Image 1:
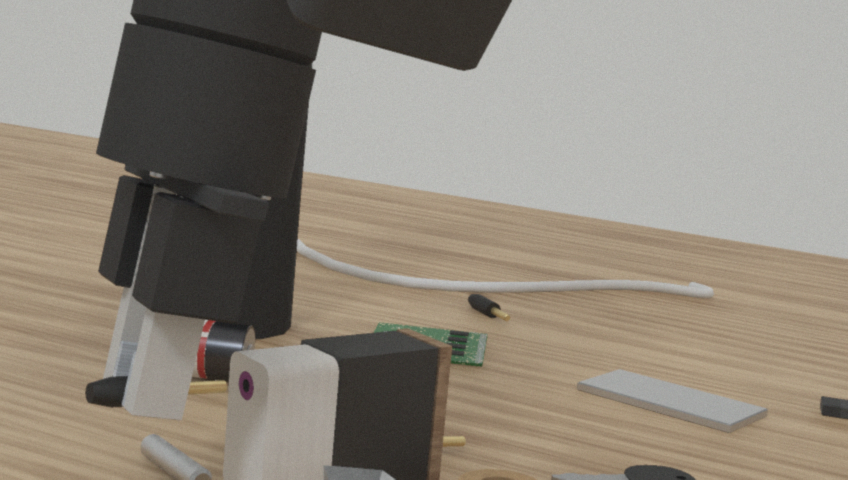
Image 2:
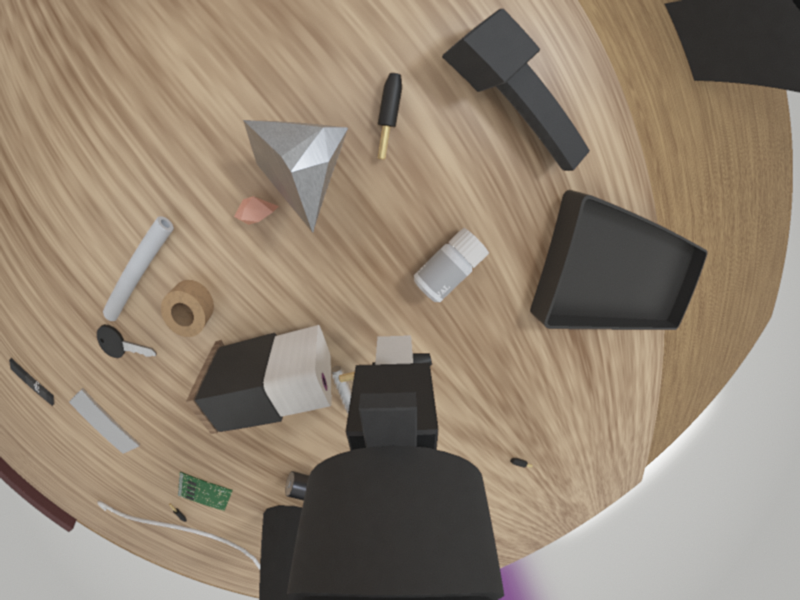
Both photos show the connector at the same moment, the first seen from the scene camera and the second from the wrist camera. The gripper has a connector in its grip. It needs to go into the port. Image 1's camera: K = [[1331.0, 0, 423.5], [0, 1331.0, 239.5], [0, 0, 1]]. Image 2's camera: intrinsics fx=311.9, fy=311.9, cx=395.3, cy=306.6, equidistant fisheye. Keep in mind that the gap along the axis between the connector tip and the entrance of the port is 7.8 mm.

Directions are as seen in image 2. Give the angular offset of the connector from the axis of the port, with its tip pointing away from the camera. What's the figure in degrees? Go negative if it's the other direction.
3
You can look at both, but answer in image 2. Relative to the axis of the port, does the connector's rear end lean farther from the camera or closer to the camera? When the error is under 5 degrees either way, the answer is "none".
none
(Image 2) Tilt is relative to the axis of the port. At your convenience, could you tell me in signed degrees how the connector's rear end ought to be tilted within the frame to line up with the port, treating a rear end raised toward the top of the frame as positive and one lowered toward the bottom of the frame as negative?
+2°
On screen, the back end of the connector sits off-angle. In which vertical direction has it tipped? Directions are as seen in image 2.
Down
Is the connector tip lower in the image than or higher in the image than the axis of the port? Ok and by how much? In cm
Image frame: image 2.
0.0 cm
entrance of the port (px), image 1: (246,385)
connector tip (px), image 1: (225,386)
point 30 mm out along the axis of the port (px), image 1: (162,395)
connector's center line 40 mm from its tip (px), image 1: (109,392)
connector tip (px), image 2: (339,378)
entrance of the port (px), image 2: (324,381)
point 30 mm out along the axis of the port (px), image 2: (382,367)
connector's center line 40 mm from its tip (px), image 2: (418,361)
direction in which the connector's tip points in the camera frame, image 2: [-0.98, 0.22, -0.01]
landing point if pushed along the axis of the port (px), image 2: (324,382)
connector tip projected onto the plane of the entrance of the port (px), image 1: (246,384)
